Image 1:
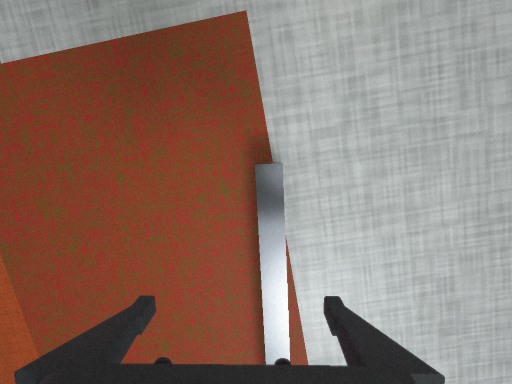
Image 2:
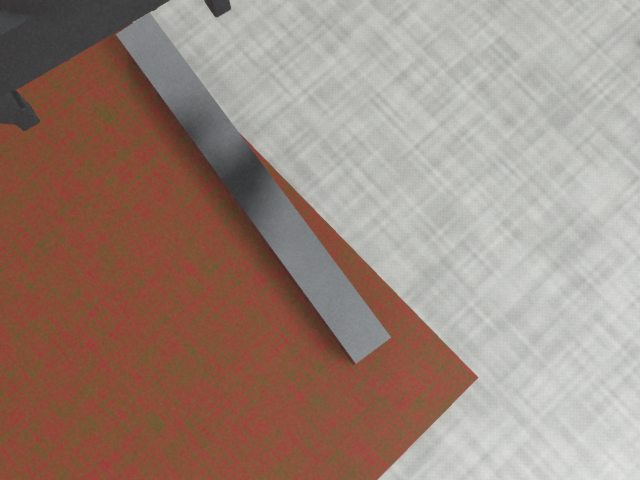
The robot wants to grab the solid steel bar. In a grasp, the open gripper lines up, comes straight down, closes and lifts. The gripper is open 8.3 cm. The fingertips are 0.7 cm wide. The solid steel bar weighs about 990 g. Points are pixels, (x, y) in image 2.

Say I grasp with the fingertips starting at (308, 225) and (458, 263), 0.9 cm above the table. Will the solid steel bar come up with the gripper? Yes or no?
No
